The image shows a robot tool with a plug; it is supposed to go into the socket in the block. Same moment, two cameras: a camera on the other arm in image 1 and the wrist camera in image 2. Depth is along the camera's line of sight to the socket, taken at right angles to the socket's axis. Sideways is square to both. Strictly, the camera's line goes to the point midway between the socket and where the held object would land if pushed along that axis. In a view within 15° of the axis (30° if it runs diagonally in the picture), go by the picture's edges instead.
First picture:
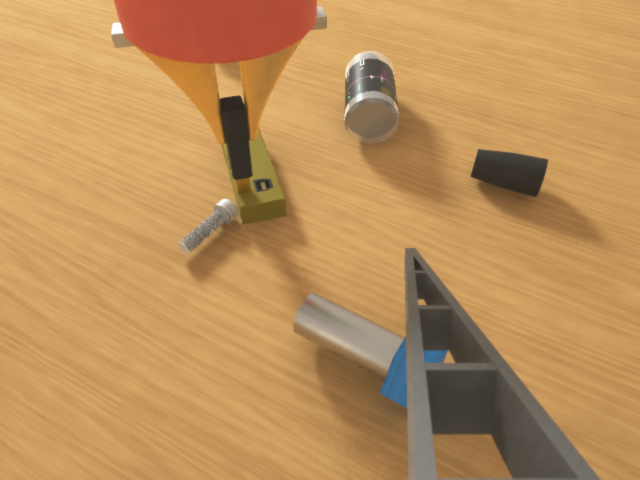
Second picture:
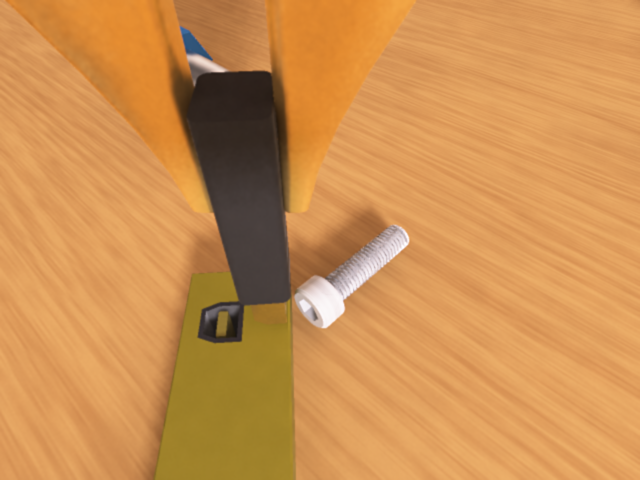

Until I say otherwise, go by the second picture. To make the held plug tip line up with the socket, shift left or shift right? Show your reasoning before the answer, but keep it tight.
Tip at x=270, y=309, socket at x=221, y=321
Gap along the axis ≈ 1.1 mm
Pushed straight in, it lands at x=271, y=311
Its miss has a component of 50.6 px right
Scale that way ≈ 4.43 px/mm
Offset = 50.6 / 4.43 = 11.4 mm
Answer: left
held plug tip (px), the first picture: x=243, y=188
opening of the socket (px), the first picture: x=263, y=184
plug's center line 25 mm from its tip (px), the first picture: x=238, y=151
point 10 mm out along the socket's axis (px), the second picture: x=212, y=297
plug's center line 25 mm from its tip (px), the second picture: x=258, y=237
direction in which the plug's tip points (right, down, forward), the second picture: [0.00, 0.66, 0.75]
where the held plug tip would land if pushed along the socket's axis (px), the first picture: x=243, y=190
